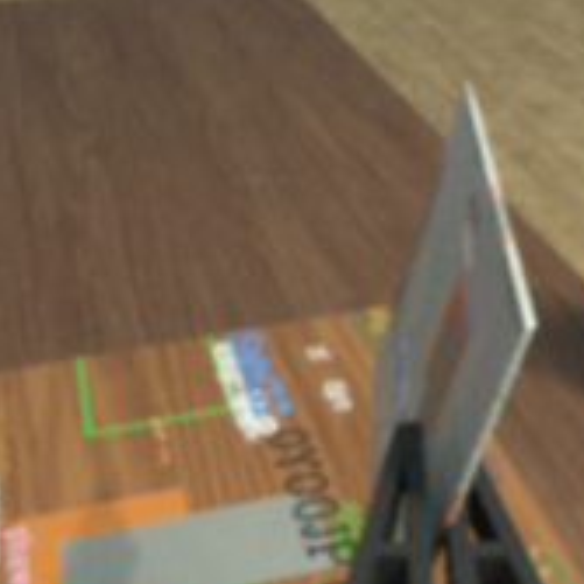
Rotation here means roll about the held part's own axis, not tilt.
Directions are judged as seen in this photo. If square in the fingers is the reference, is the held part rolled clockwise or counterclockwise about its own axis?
clockwise

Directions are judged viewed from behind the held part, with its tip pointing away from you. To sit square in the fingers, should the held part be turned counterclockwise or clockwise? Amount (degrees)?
counterclockwise, 16°

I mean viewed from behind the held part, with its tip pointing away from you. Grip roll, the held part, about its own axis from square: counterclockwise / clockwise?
clockwise

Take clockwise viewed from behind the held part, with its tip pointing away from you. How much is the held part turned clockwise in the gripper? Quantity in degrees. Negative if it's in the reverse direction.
16
